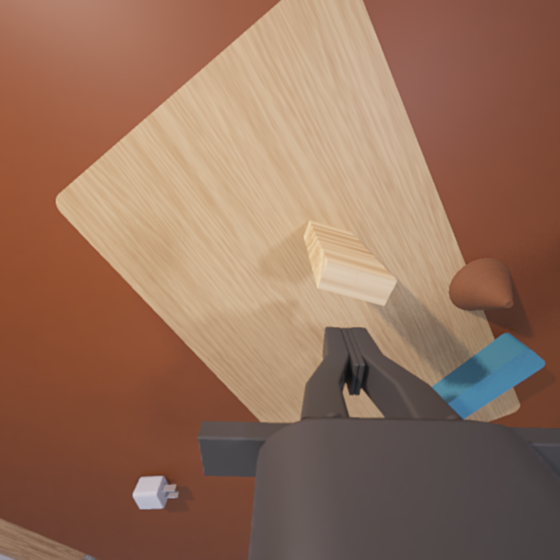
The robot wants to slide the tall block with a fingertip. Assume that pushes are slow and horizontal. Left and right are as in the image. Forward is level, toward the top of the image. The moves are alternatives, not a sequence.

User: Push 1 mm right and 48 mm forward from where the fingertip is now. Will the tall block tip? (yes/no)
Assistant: yes

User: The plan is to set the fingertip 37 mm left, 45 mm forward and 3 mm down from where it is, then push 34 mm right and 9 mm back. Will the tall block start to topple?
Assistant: Yes.

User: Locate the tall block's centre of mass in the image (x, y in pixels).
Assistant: [338, 252]

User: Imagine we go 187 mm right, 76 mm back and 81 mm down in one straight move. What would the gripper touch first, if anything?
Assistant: The hammer

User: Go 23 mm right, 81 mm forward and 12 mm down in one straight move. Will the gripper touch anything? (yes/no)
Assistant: yes
